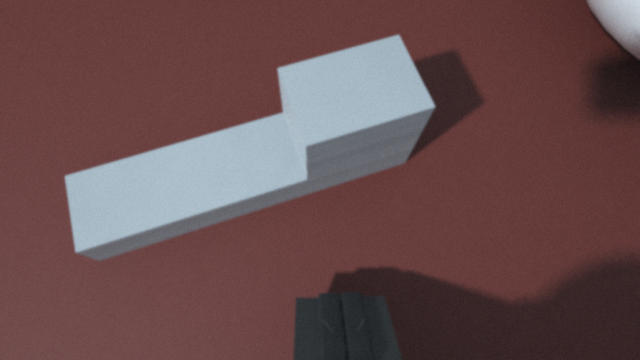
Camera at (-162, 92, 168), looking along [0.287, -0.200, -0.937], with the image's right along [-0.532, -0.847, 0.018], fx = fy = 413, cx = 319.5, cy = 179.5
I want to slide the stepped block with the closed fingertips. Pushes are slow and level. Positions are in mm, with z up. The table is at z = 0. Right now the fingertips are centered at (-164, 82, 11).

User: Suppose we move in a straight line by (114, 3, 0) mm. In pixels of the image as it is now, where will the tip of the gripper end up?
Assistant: (190, 92)

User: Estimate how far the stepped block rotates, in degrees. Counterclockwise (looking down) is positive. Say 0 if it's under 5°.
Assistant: -45
